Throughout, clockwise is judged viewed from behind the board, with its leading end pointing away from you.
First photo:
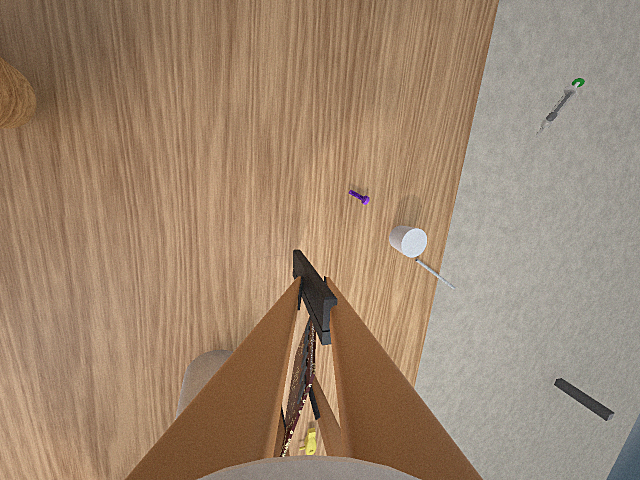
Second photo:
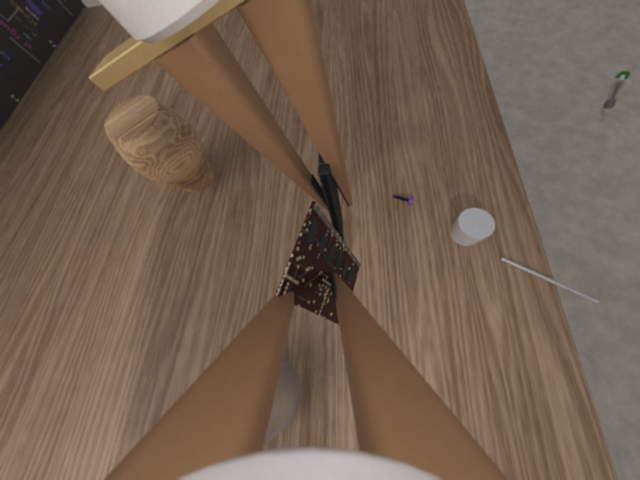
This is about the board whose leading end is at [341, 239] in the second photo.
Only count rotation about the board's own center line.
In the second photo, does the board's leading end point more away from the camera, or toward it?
away
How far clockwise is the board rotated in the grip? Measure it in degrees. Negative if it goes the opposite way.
-27
